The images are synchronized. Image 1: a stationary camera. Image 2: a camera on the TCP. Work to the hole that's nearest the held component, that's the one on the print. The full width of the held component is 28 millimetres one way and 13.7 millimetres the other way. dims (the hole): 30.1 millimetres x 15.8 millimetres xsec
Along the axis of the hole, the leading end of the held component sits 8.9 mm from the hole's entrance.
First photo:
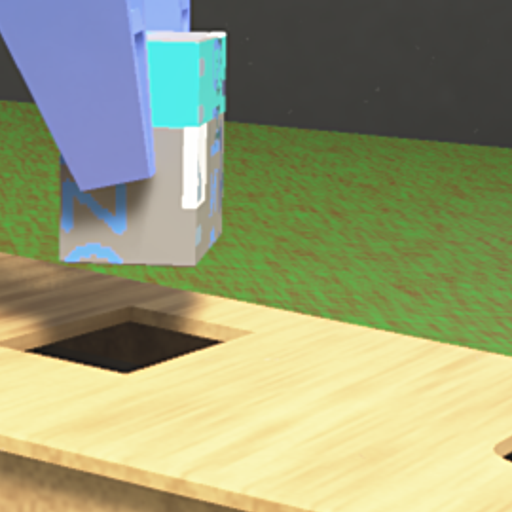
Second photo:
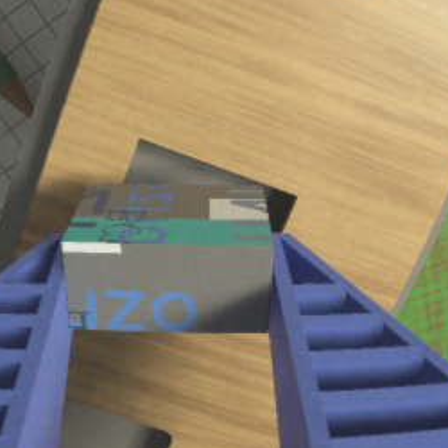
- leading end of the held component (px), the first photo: [145, 248]
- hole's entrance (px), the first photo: [128, 337]
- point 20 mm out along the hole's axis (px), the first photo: [148, 150]
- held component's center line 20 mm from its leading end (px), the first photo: [148, 59]
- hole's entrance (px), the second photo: [204, 207]
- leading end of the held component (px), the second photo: [175, 222]
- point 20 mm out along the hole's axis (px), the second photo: [207, 247]
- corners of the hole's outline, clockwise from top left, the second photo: [139, 137], [298, 196], [264, 273], [109, 218]
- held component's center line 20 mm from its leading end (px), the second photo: [168, 281]
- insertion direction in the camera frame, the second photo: [0.01, -0.23, 0.97]
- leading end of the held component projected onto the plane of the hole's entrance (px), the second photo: [176, 206]
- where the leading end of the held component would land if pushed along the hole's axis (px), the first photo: [136, 329]
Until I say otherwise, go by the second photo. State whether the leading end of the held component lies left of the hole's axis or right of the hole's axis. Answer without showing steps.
left
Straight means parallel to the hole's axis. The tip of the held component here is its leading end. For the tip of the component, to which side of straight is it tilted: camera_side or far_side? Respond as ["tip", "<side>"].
["tip", "camera_side"]
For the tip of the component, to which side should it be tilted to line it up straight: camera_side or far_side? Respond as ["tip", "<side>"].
["tip", "far_side"]
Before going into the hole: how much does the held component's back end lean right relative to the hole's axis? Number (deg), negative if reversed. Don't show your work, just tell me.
-2.1
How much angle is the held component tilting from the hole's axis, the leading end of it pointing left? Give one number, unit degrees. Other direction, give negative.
-2.1
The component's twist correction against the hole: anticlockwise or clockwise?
The twist correction is clockwise.
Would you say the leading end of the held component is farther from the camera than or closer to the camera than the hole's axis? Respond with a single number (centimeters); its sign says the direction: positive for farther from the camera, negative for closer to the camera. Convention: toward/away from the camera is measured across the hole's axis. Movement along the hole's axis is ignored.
0.0
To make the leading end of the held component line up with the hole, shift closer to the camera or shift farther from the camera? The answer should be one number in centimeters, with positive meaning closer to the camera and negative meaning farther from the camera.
0.0
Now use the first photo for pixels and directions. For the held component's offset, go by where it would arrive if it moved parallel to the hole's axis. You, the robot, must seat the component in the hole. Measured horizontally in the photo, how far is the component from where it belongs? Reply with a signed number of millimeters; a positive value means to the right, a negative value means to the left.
+1 mm
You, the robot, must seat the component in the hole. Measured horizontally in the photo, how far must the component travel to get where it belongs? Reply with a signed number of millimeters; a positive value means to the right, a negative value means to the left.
-1 mm
